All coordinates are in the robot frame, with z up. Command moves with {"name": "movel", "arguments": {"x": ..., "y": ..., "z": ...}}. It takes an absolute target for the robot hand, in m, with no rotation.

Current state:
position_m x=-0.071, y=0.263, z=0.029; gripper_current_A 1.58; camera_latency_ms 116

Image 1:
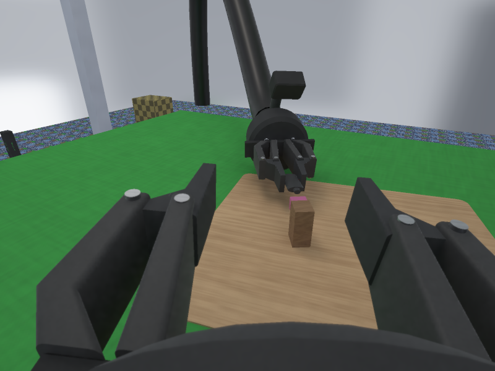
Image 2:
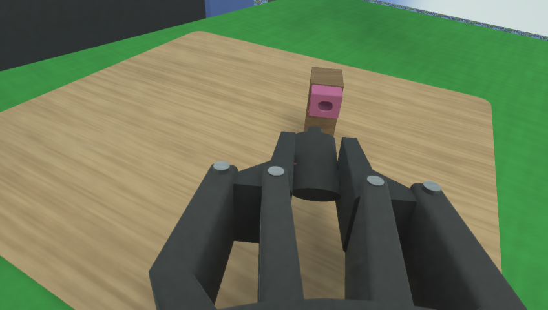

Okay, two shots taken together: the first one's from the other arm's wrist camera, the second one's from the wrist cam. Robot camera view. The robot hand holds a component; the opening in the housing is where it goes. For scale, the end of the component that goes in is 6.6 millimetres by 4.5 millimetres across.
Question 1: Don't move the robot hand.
{"name": "movel", "arguments": {"x": -0.071, "y": 0.263, "z": 0.029}}
